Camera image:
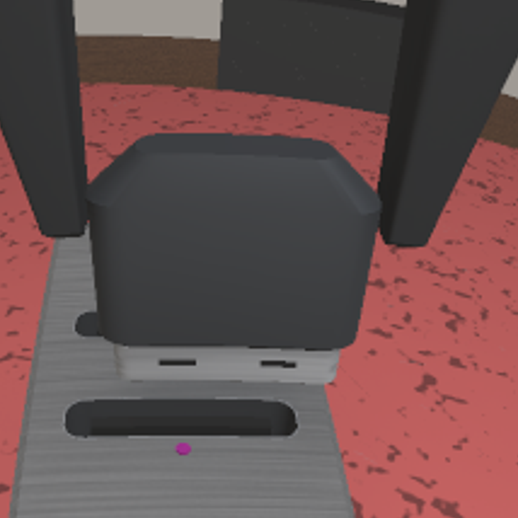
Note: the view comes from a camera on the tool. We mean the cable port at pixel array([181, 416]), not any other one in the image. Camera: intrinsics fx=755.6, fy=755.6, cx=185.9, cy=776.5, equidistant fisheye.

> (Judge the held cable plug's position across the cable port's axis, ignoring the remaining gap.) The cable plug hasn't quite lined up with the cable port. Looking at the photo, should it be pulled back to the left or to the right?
It should be pulled back to the left.
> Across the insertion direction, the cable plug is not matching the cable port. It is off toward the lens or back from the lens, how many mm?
Back from the lens, 9.0 mm.
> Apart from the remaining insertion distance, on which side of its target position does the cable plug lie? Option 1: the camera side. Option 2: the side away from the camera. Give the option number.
2
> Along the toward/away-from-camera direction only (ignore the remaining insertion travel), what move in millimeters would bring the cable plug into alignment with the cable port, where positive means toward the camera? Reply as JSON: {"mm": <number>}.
{"mm": 9.0}
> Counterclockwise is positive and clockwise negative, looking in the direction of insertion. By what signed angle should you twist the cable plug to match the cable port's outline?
+2°
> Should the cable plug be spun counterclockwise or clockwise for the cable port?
Counterclockwise
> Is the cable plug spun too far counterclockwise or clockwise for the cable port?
Clockwise
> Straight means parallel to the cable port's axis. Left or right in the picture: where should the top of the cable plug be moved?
Right
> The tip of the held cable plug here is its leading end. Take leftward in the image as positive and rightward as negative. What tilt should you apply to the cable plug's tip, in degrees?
2°
